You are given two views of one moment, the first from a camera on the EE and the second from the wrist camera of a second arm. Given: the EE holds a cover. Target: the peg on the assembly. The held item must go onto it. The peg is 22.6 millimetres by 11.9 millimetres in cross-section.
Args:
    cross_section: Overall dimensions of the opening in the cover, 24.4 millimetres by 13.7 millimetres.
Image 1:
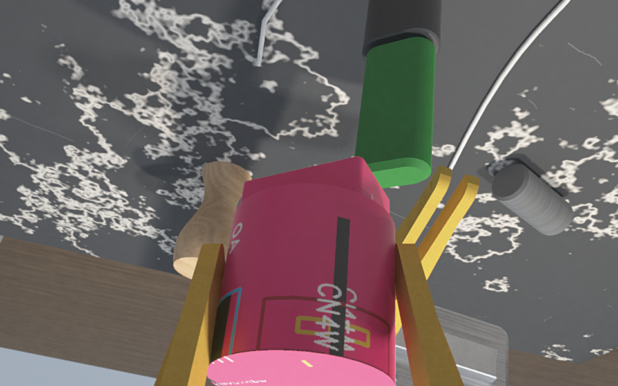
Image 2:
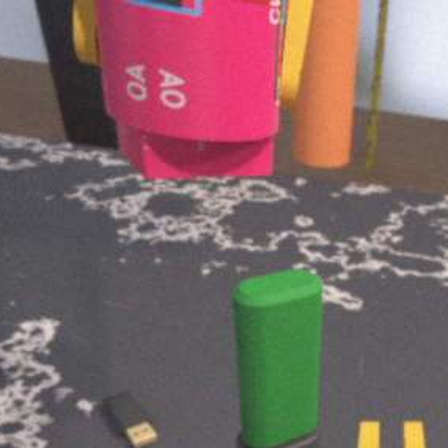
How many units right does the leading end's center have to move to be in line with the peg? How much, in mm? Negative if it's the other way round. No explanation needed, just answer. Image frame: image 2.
17.2
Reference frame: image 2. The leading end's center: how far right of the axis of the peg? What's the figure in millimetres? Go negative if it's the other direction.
-17.2
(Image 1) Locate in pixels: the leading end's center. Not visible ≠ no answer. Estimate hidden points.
[317, 191]
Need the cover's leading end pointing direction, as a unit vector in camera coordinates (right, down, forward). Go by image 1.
[0.08, -0.82, 0.56]
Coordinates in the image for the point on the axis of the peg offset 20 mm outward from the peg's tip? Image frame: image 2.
[278, 200]
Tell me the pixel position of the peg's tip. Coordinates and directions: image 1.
[390, 178]
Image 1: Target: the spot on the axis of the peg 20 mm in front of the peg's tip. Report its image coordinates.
[385, 241]
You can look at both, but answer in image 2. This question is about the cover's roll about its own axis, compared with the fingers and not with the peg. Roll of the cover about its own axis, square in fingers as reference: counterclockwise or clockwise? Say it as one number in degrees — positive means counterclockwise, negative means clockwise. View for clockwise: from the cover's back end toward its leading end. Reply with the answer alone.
26
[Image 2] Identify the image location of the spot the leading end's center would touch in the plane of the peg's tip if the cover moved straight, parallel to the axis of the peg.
[205, 242]
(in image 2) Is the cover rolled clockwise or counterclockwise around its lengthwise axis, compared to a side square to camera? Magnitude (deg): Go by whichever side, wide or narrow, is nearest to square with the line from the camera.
20° counterclockwise
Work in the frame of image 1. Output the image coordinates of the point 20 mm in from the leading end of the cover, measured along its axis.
[310, 267]
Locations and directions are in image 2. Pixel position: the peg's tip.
[278, 282]
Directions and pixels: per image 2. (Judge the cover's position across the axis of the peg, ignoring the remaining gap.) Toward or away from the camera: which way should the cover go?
Toward the camera
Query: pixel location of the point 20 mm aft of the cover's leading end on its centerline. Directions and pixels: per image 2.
[194, 70]
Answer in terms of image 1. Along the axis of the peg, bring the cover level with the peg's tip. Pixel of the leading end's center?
[327, 125]
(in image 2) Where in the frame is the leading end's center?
[197, 164]
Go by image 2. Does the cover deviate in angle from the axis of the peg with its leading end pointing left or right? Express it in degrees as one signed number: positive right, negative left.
-3
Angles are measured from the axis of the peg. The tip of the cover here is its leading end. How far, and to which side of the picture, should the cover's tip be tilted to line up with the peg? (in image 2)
3° to the right
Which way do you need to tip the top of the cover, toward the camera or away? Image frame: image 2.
toward
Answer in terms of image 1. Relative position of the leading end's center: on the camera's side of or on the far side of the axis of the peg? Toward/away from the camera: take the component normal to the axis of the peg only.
Camera's side
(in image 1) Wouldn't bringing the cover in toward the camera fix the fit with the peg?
No
